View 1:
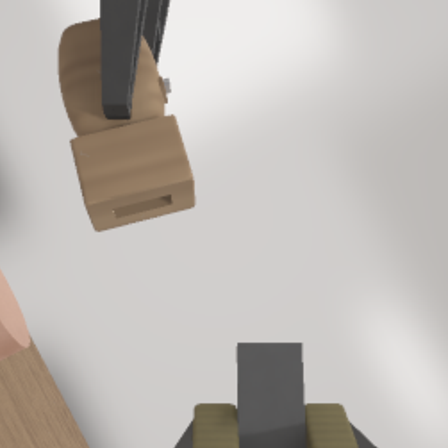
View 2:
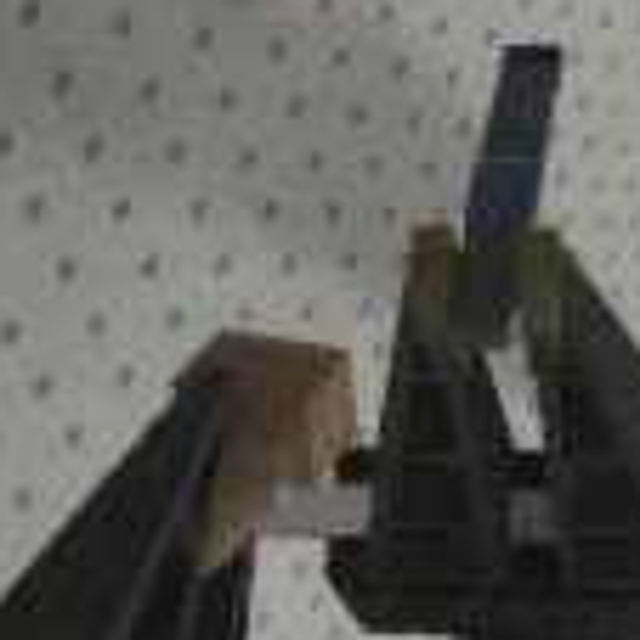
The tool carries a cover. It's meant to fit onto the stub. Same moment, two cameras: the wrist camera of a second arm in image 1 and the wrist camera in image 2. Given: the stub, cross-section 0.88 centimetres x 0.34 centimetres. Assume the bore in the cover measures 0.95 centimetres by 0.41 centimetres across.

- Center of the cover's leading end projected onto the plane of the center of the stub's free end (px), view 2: (327,276)

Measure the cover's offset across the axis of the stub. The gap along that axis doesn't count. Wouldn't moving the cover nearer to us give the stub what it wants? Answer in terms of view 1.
Yes
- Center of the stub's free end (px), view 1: (268,344)
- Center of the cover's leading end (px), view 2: (290,379)
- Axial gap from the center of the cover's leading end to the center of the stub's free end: 24.4 mm
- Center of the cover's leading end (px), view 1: (143,206)
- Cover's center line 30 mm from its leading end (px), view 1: (103,55)
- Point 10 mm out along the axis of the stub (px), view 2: (467,381)

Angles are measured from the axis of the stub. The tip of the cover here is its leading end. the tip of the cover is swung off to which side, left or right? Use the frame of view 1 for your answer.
right

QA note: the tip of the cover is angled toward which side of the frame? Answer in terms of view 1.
Right
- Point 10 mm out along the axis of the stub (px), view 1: (267,275)
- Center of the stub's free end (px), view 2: (475,339)
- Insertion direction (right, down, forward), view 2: [0.03, -0.56, 0.83]
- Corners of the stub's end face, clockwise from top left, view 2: (441,328), (507,329), (508,350), (443,349)
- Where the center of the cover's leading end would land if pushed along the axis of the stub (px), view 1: (137,358)

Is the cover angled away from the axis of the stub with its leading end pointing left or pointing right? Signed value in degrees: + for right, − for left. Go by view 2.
+15

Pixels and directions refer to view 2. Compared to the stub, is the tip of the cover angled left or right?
Right.
